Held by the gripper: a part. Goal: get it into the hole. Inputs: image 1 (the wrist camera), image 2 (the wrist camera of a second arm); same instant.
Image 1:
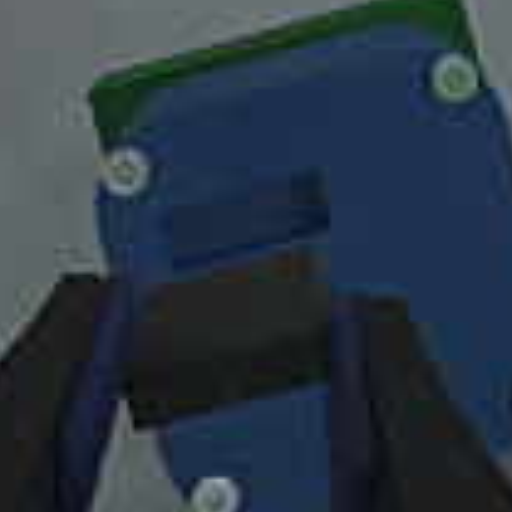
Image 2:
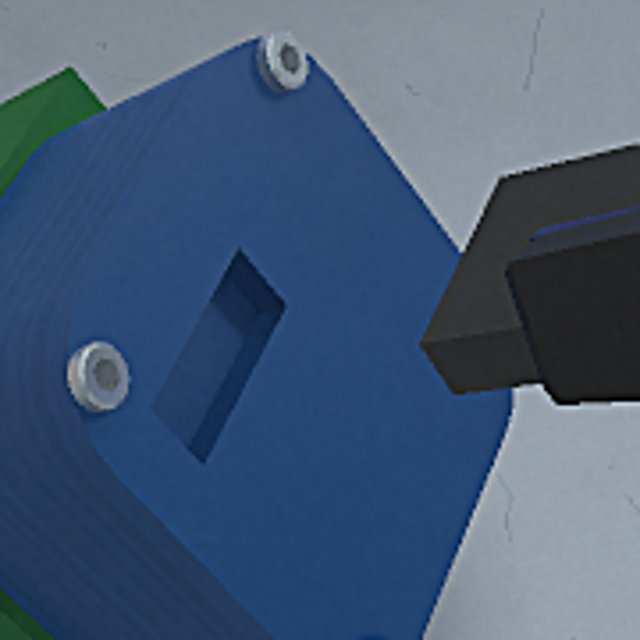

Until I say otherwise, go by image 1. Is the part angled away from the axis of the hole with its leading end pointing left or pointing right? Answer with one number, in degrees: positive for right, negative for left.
0
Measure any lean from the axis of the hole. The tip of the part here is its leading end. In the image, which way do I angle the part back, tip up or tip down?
Tip down
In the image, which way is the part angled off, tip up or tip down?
Tip up
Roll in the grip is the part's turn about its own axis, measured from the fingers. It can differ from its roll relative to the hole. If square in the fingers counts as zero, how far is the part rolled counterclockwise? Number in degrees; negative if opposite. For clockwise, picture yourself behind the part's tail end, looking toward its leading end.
21
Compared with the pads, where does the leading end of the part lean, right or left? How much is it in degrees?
left, 1°
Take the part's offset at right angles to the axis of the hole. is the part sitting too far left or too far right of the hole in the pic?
too far left
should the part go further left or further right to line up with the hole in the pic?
further right
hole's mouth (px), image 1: (245,221)
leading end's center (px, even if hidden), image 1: (233,289)
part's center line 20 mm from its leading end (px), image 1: (227,375)
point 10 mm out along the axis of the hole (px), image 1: (243,242)
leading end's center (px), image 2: (470,285)
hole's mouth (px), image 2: (221,354)
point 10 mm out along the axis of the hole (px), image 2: (300,332)
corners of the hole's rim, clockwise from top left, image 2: (238,247), (287,305), (203,466), (149,408)
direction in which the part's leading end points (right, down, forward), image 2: [-0.67, 0.03, 0.74]
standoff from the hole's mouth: 28.9 mm
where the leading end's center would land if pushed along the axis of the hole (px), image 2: (216,357)
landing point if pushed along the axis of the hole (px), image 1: (239,220)
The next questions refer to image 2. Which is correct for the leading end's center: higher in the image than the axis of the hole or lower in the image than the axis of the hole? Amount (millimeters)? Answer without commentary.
lower, 0.2 mm
